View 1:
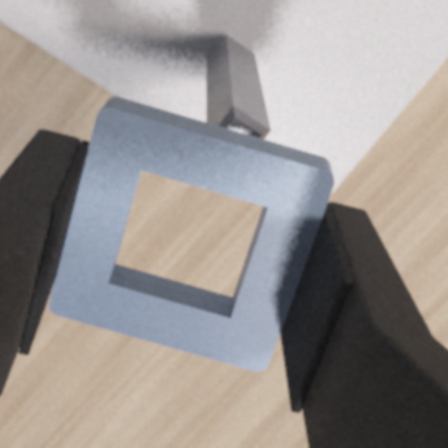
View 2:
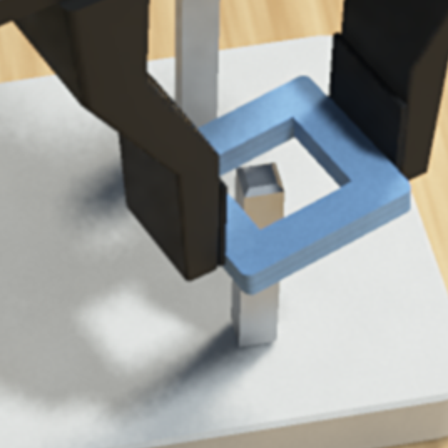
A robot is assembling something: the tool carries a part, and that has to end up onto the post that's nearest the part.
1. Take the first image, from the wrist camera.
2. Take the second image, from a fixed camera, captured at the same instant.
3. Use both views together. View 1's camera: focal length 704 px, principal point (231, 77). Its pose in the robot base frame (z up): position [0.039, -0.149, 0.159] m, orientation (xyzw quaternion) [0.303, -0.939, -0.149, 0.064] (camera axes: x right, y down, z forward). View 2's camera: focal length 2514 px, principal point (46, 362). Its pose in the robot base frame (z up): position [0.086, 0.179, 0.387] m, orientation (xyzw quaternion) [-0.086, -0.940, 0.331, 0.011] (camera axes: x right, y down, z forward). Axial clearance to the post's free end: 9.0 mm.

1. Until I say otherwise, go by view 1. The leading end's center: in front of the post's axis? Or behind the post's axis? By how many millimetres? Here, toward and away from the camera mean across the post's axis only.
behind, 10.3 mm

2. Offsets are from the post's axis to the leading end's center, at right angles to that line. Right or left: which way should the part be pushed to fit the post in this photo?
It should be pushed to the right.

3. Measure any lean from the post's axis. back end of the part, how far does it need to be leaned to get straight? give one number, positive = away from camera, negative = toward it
+3°

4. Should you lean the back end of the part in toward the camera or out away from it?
away

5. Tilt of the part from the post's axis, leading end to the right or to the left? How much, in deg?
right, 4°

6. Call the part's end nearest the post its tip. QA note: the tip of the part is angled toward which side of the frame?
Right

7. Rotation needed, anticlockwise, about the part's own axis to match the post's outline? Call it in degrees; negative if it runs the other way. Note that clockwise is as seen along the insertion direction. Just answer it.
-20

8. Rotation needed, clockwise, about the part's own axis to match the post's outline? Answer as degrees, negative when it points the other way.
20
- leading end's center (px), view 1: (190, 228)
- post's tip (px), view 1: (238, 138)
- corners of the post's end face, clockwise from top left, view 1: (235, 117), (261, 135), (242, 159), (215, 142)
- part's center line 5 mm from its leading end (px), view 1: (186, 244)
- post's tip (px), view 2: (260, 175)
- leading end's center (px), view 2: (278, 193)
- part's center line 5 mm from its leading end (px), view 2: (277, 173)
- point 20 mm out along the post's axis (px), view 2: (263, 95)
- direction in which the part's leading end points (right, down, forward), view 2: [0.13, 0.61, 0.79]
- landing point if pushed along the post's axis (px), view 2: (276, 228)
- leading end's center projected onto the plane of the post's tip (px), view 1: (191, 198)
